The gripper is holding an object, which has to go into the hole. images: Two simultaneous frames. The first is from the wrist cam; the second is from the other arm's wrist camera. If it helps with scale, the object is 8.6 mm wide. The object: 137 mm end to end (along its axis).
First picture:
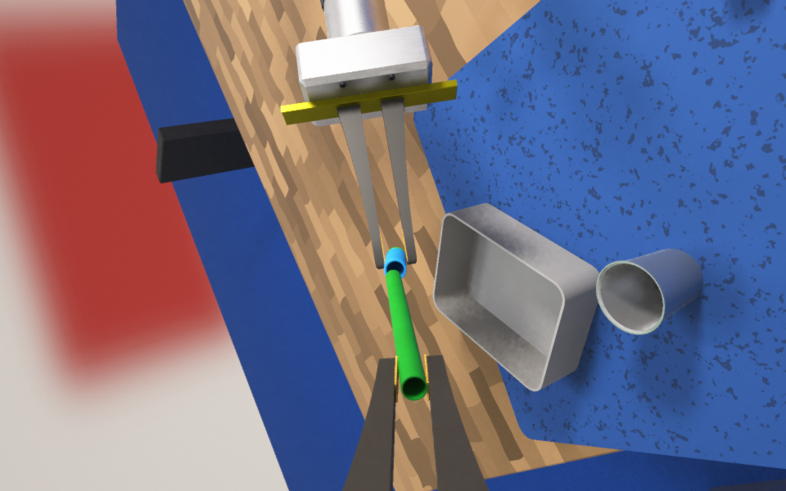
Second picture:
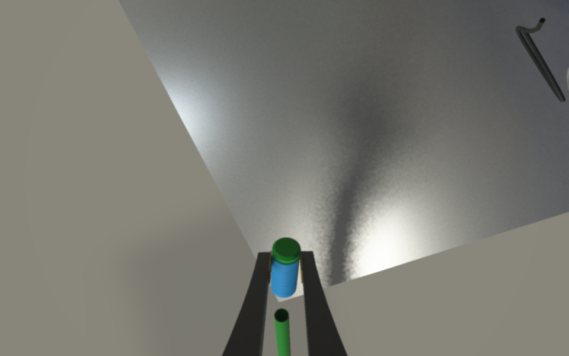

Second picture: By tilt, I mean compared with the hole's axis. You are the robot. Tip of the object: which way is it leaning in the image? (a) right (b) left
b
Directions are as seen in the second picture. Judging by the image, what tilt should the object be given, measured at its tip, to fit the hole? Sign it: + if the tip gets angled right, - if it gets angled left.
4°
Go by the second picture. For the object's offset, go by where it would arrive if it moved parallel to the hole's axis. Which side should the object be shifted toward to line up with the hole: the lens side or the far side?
the far side
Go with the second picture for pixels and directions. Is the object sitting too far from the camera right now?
No
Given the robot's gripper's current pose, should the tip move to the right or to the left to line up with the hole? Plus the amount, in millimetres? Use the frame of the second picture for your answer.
0.0 mm
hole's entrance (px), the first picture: [395, 269]
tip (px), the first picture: [393, 277]
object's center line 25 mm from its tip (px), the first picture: [395, 289]
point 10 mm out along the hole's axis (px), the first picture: [394, 274]
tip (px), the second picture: [281, 315]
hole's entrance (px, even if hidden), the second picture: [283, 286]
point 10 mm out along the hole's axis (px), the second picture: [283, 296]
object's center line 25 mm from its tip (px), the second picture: [282, 334]
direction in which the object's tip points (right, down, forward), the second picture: [-0.03, -0.71, -0.71]
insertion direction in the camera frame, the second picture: [0.04, -0.71, -0.70]
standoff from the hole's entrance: 26.9 mm
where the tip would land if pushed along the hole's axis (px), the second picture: [283, 291]
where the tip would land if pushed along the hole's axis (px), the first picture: [394, 265]
